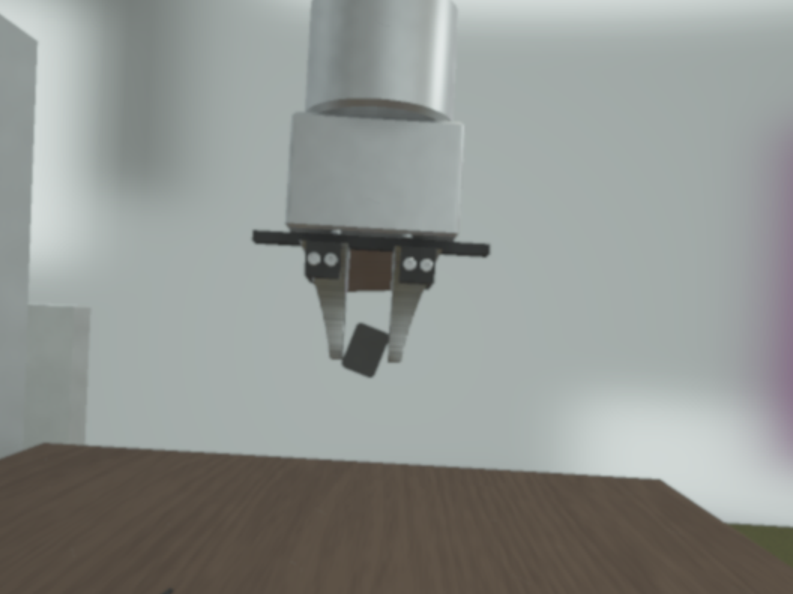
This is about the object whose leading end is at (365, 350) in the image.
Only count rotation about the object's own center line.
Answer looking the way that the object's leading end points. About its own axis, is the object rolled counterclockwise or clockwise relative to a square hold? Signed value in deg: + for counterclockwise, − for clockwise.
+19
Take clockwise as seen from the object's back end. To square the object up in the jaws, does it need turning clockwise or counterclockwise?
clockwise
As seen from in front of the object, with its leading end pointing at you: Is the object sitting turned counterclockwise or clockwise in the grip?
clockwise
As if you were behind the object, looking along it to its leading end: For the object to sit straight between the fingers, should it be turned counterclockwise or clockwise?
clockwise
